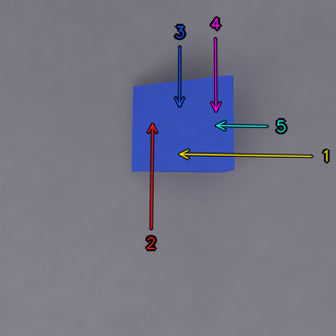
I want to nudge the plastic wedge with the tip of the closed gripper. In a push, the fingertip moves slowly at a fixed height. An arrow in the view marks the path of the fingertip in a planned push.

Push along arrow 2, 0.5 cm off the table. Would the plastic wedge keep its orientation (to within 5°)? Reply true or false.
false
